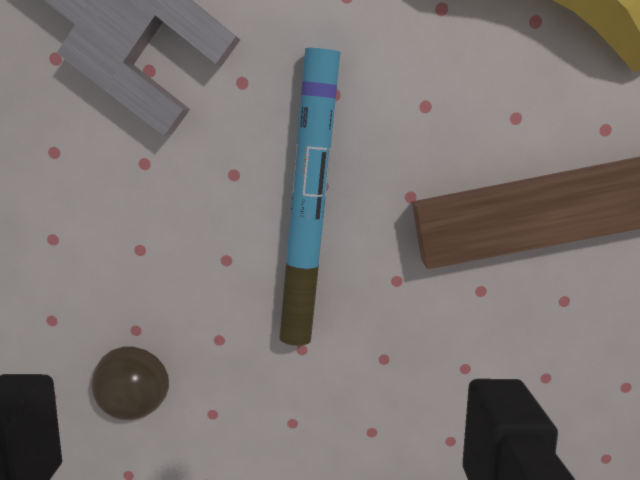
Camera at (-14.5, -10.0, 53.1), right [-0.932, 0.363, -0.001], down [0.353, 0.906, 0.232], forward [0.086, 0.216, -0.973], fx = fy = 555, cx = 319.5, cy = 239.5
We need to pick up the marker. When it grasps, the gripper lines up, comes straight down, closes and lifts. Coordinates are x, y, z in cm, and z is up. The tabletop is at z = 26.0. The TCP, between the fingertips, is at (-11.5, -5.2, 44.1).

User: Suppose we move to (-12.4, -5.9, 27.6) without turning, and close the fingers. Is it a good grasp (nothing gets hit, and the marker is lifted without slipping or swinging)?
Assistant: No

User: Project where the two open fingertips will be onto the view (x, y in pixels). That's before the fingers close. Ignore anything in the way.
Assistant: (231, 207) and (388, 209)

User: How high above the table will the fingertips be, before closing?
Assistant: 1.6 cm

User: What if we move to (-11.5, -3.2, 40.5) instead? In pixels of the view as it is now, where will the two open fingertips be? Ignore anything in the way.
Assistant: (163, 409) and (453, 412)

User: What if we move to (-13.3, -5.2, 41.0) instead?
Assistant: (189, 321) and (504, 324)
